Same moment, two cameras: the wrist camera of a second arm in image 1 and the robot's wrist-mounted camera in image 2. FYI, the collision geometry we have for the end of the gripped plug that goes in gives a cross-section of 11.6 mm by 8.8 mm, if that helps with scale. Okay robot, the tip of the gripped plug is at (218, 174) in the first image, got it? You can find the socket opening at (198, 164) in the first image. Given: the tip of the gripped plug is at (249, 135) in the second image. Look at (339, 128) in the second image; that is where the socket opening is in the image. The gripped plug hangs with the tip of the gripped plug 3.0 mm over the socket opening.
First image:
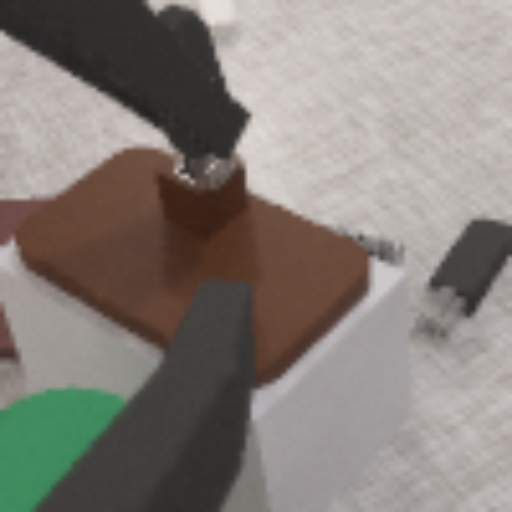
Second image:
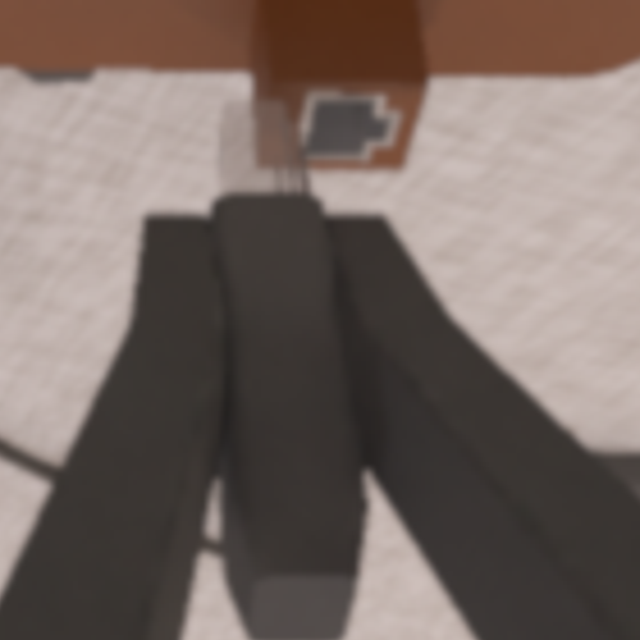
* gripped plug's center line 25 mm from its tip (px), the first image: (195, 107)
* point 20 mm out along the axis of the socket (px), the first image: (189, 106)
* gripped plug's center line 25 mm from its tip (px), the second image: (270, 323)
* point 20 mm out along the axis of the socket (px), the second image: (354, 287)
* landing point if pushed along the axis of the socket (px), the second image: (248, 113)
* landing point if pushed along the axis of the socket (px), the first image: (220, 182)
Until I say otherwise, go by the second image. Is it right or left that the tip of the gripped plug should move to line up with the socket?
right
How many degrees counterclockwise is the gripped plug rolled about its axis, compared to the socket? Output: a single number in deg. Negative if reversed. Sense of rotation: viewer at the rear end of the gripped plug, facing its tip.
0.0
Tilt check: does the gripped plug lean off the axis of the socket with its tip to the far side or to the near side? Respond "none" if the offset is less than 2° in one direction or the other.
far side
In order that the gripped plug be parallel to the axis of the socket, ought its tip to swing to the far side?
no
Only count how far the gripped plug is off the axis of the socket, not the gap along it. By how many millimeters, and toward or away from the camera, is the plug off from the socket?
4.2 mm toward the camera.
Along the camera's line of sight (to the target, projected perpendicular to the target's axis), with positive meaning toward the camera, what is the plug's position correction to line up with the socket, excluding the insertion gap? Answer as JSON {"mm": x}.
{"mm": -4.2}
